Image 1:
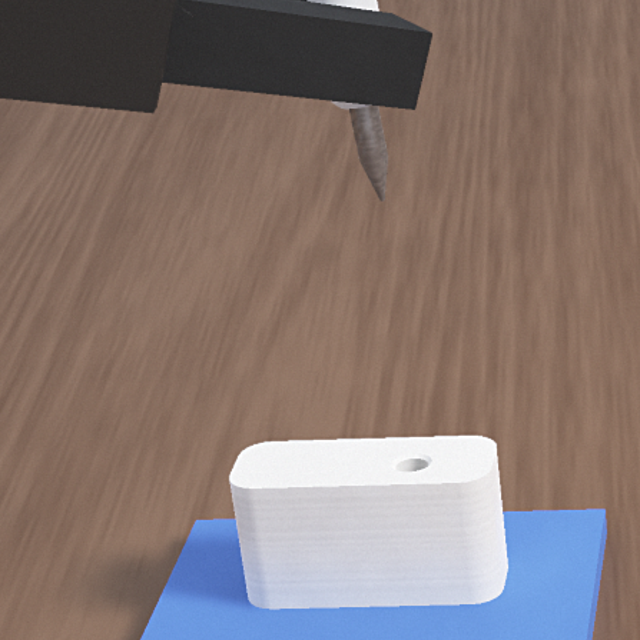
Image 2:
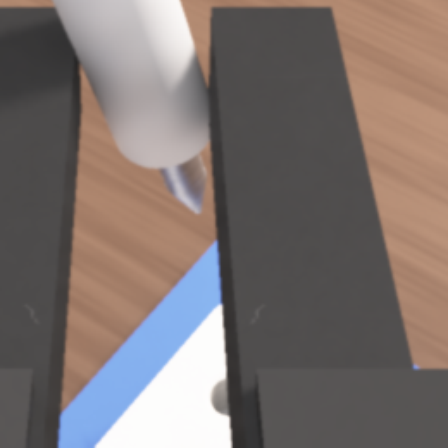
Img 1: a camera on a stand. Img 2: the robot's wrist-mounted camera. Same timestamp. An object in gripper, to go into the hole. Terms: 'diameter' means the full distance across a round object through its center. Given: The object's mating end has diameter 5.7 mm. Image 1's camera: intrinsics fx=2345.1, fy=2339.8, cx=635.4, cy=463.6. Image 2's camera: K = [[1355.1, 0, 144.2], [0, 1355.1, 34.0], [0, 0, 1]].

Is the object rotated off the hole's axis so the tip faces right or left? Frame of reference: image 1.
Right
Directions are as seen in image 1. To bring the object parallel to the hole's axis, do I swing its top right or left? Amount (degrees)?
Right, 5°
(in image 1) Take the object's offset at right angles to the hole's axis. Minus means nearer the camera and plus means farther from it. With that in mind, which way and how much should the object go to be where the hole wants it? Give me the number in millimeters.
-4 mm
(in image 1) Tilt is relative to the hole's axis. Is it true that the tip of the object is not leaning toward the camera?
No
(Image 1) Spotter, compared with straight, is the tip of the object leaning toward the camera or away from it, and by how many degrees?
Toward the camera, 8°
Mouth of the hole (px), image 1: (411, 462)
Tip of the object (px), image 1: (382, 200)
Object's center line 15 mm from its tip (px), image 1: (367, 125)
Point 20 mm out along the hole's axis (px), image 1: (401, 374)
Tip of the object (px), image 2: (198, 211)
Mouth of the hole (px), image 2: (229, 395)
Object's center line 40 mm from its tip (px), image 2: (129, 32)
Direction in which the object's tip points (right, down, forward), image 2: [0.22, 0.60, 0.77]
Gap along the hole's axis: 56 mm
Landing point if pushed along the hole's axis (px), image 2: (211, 384)
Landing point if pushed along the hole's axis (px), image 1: (412, 454)
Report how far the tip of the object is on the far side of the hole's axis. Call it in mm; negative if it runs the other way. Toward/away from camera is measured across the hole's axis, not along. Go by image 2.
2
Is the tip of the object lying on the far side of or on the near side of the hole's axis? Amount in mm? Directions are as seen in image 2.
Far side, 2 mm
